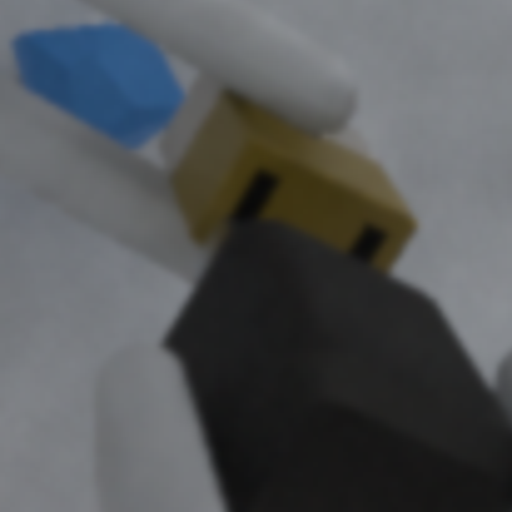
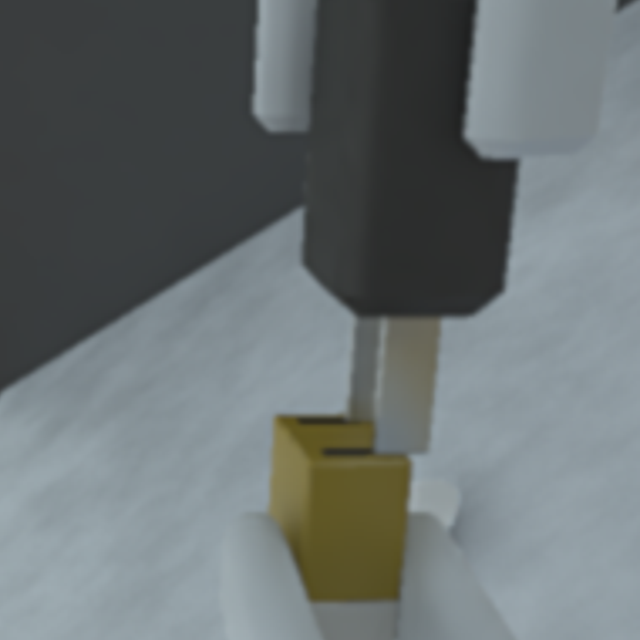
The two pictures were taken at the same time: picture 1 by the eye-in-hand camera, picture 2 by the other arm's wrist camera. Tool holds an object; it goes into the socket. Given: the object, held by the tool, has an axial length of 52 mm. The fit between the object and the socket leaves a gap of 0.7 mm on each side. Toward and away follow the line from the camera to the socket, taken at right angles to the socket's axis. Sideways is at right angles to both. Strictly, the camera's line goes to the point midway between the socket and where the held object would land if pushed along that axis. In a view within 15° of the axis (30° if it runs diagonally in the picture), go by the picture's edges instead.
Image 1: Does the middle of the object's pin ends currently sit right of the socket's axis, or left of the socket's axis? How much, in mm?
Left, 4.9 mm
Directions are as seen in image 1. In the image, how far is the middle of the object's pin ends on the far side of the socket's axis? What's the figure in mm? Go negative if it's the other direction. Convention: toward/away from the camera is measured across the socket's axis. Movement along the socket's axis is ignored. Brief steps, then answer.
Image 1: tip at [267, 269], socket at [305, 232]
Image 2: tip at [385, 437], socket at [340, 436]
Let g be the gap along the axis, d the offset away from image 1's camera, and s the offset to the right in image 1
s ≈ -4.9 mm
In image 1 it looks 1.6 mm out along the axis: 0.4 g + 0.92 d + 0.03 s = 1.6
In image 2 it looks 0.2 mm out along the axis: 0.96 g + 0.27 d + 0.1 s = 0.2
Solving: g = 0.2 mm, d = 1.8 mm
Answer: 1.8
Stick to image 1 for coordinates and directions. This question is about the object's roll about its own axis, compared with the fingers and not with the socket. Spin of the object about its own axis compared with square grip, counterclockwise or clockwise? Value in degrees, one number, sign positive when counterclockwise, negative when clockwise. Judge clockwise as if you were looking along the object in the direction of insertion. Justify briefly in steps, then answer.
Across its tip, its midline runs from [252, 294] to [283, 242]
Square in the fingers, that would run from [266, 298] to [269, 239]
So it's rolled about 27° clockwise
Answer: -27
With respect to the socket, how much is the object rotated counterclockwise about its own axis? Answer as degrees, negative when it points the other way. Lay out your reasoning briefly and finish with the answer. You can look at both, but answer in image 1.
Across its tip, its midline runs from [252, 294] to [283, 242]
Matched to the socket, that would run from [252, 294] to [283, 242]
So it's rolled about 0°
Answer: 0
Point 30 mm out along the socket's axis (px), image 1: [367, 354]
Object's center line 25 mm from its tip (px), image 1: [312, 369]
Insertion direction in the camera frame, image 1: [-0.05, -0.41, 0.91]
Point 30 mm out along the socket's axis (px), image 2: [359, 179]
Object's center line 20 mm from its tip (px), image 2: [399, 269]
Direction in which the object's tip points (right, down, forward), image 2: [0.00, 0.93, 0.37]
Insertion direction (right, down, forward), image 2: [-0.01, 0.93, 0.36]
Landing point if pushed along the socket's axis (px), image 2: [384, 438]
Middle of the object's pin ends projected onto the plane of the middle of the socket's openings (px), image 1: [267, 268]
